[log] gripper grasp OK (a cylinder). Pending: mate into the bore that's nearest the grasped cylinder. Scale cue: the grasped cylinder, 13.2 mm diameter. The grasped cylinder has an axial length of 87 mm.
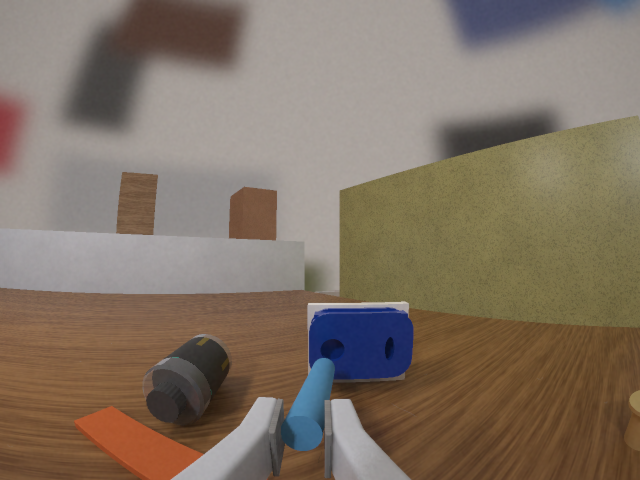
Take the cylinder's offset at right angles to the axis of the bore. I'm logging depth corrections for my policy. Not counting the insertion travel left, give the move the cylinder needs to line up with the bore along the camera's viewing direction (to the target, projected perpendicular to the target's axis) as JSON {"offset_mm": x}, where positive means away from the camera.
{"offset_mm": -1.2}
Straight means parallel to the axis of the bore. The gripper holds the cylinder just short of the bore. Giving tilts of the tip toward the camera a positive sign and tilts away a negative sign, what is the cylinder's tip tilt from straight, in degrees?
-8°
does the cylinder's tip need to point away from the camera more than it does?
no
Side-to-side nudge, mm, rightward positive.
5.7 mm
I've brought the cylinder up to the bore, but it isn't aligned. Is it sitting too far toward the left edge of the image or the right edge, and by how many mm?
The left edge, 5.7 mm
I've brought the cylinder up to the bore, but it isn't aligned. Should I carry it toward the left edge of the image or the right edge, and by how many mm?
The right edge, 5.7 mm
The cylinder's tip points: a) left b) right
b
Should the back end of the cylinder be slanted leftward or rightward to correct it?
It should be slanted rightward.
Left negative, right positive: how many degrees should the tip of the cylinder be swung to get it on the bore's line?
-4°
